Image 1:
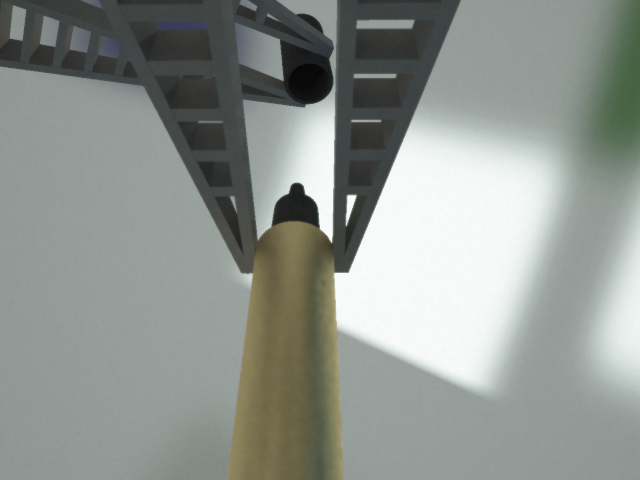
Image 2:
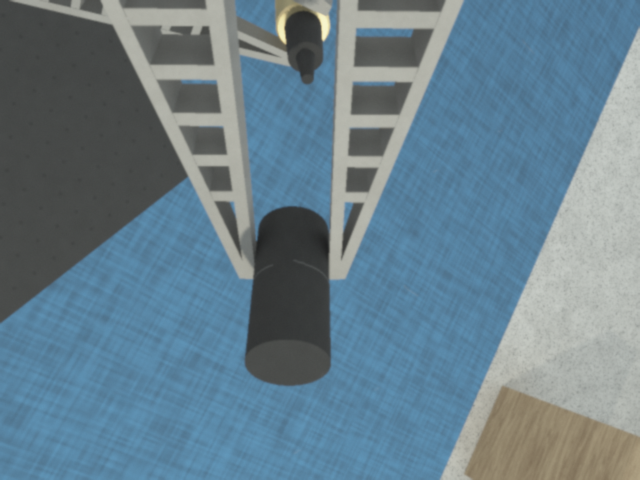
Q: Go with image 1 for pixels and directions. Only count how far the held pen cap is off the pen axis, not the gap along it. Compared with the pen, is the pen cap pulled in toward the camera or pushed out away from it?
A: Pulled in
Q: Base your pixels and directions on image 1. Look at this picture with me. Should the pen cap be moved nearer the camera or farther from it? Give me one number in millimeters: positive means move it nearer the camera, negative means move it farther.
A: -5.5 mm
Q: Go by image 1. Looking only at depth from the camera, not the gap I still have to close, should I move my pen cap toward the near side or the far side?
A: Toward the far side.
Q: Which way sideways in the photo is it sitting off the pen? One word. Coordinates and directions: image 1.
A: right
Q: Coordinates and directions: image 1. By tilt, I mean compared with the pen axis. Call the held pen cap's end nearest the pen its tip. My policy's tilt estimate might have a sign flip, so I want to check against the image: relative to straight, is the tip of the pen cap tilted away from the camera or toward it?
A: The tip is tilted away from the camera.
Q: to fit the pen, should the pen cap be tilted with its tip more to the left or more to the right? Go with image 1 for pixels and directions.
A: left
